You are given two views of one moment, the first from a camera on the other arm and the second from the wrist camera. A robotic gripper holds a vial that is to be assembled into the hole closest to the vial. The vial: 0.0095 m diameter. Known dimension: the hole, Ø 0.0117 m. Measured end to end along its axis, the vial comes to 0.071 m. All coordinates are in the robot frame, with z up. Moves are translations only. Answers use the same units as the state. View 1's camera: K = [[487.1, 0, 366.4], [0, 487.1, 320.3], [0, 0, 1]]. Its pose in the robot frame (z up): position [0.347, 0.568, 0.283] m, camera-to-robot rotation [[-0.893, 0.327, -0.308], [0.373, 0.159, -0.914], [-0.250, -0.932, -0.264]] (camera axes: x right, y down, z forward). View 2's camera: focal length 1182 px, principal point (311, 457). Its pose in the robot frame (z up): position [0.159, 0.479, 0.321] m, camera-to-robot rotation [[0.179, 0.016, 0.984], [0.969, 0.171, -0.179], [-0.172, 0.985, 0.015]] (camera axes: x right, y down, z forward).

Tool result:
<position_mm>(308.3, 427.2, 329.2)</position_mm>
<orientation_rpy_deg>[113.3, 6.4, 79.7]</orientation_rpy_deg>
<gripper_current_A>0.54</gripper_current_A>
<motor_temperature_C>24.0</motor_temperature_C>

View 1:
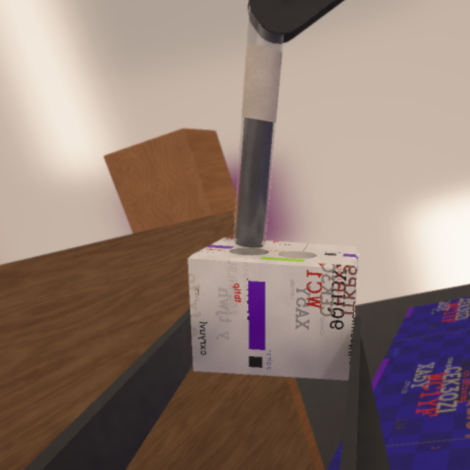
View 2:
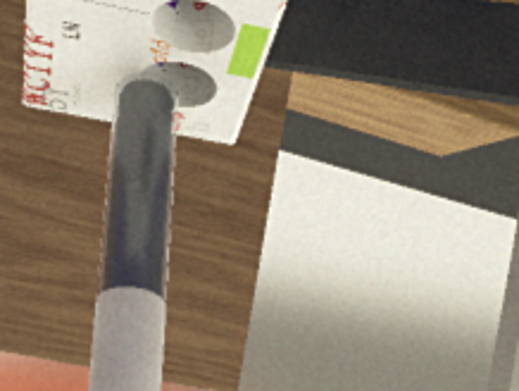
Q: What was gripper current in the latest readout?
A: 0.54 A
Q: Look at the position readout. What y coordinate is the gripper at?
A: 427.2
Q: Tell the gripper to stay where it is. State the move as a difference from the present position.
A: (0.0, 0.0, 0.0)
